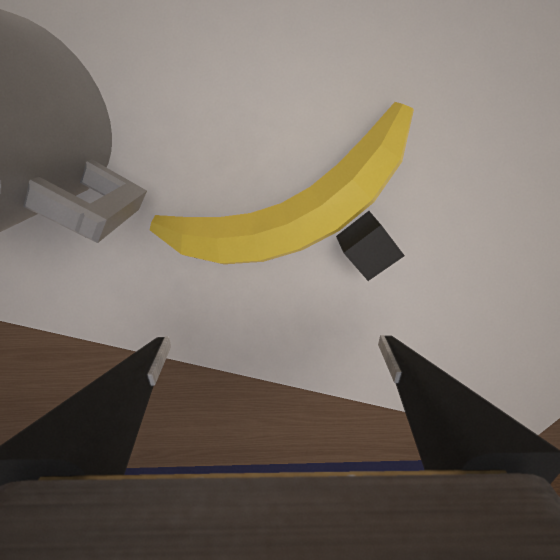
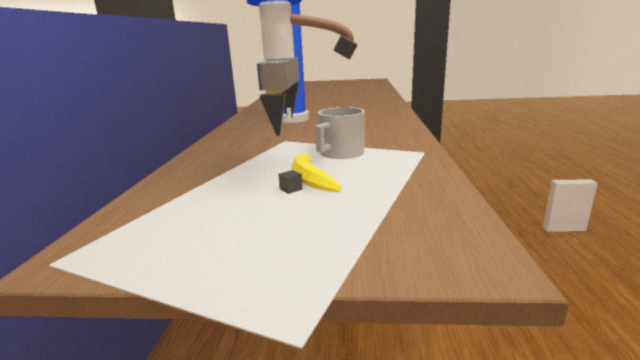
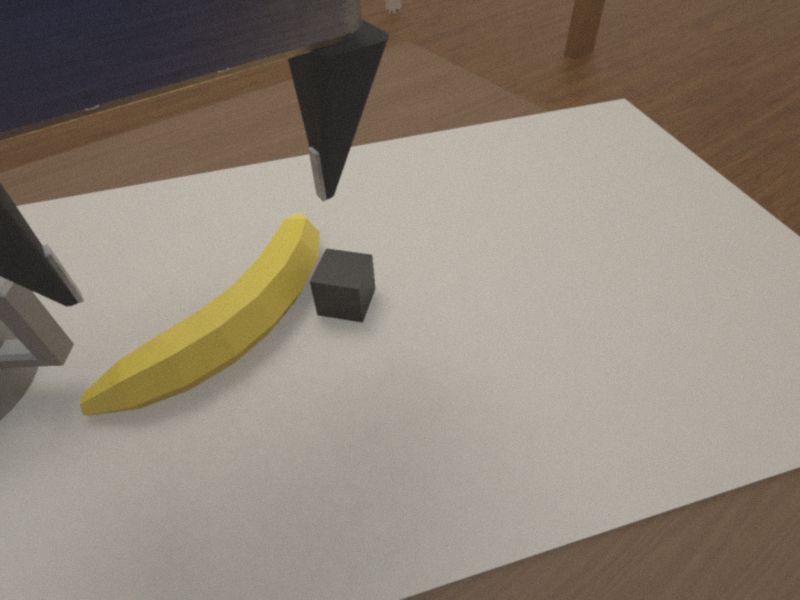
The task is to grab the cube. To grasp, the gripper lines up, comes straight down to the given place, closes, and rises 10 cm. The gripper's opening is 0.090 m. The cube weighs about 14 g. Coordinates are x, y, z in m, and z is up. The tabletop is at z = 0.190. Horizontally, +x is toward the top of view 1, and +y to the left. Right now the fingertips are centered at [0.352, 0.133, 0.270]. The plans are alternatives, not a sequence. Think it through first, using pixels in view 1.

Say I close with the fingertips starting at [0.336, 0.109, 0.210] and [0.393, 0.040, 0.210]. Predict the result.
Open fingertips: [313, 294] and [448, 203]
Their height above the table: 0.020 m
Way in: clear.
The fingers overlap it by 0.005 m from their tips.
Width at the pads: 0.024 m
Once gripped, the pads press on it head-on.
Weight: about 14 g
Center of mass: [368, 245], 0.003 m horizontally from the middle of where it's gripped
The pads can hold that.
Answer: It's held firmly, and lifts cleanly.

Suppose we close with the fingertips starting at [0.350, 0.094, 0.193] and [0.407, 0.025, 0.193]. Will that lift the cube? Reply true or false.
Open fingertips: [334, 262] and [465, 170]
Their height above the table: 0.003 m
Way in: clear.
The fingers overlap it by 0.022 m from their tips.
Width at the pads: 0.024 m
Once gripped, the pads press on it head-on.
Weight: about 14 g
Center of mass: [368, 245], 0.001 m horizontally from the middle of where it's gripped
The pads can hold that.
Answer: true

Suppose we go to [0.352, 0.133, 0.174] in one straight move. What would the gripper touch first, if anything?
Path of the gripper's tip: [275, 340] to [274, 247]
Height above the table: 0.080 m to -0.016 m
After 0.057 m, a finger hits the cube at [360, 272].
Answer: The cube

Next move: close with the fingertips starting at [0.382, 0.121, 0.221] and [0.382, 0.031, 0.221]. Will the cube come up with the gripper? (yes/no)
Open fingertips: [298, 231] and [469, 231]
Their height above the table: 0.031 m
Way in: clear.
Between the pads: nothing. They close 0.006 m short of it.
Answer: no
